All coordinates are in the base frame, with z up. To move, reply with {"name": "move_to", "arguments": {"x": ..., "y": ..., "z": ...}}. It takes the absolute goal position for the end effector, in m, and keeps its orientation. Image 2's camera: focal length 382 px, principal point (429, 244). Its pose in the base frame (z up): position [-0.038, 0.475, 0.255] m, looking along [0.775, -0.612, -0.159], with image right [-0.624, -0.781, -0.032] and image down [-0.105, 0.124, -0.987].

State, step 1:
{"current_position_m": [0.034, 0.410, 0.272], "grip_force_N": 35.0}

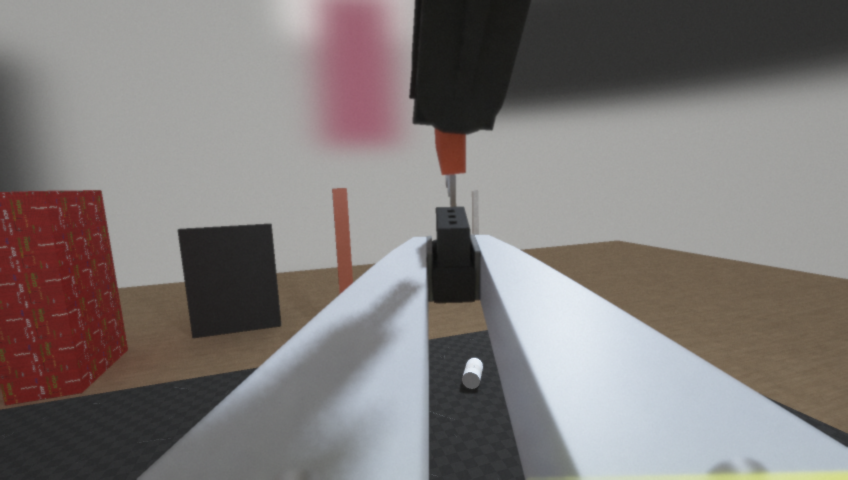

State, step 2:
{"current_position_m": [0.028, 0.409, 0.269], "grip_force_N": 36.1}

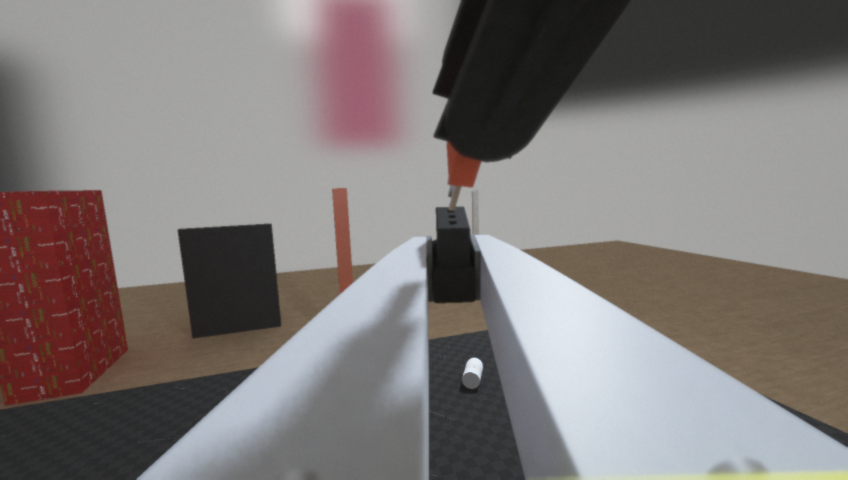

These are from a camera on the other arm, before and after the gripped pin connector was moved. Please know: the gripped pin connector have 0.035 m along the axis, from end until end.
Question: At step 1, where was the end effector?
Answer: [0.034, 0.410, 0.272]
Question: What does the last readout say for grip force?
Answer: 36.1 N
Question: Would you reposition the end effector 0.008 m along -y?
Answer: {"name": "move_to", "arguments": {"x": 0.028, "y": 0.401, "z": 0.269}}
